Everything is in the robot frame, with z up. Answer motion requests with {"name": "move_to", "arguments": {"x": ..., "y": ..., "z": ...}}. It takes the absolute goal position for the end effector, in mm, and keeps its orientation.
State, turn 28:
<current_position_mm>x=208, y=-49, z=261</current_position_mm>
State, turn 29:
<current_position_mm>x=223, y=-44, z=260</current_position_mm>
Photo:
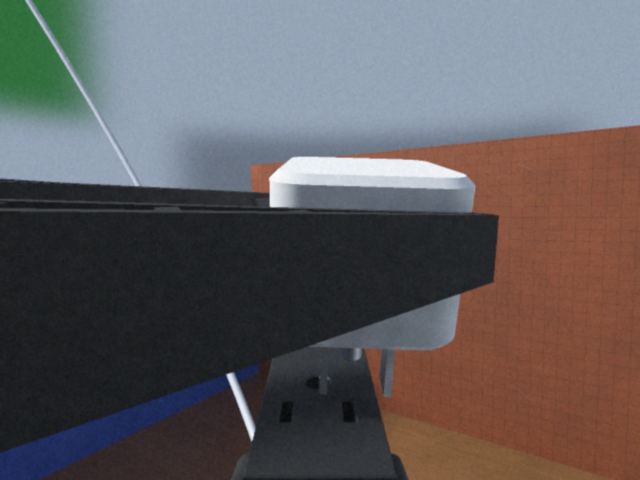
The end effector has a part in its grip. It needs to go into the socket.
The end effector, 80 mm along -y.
{"name": "move_to", "arguments": {"x": 223, "y": -124, "z": 260}}
